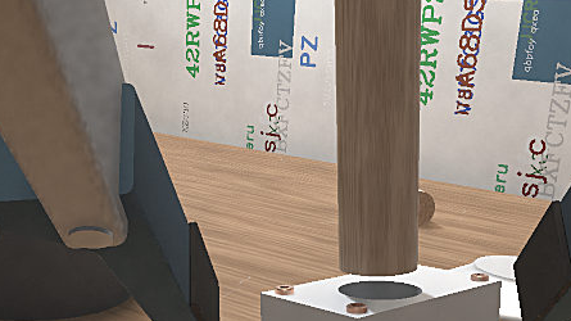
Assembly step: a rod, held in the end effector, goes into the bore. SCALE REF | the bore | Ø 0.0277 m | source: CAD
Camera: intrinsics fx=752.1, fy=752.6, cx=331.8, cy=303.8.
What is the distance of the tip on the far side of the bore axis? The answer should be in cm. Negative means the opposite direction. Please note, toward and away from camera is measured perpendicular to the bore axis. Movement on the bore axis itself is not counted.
-0.23

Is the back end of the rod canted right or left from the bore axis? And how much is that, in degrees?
Left, 1°

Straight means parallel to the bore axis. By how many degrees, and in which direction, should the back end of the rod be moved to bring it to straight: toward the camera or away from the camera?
2°, away from the camera

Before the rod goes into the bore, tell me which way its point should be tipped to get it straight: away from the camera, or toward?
Toward
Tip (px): (378,267)
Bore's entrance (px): (379,289)
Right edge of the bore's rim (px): (422,290)
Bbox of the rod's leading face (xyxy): [339, 259, 417, 276]
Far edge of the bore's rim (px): (380,280)
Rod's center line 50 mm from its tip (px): (377,106)
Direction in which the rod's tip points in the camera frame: [0.02, 0.96, 0.27]
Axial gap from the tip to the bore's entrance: 0.79 cm
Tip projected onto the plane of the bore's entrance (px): (377,291)
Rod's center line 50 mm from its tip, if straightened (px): (381,106)
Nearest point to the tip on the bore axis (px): (380,266)
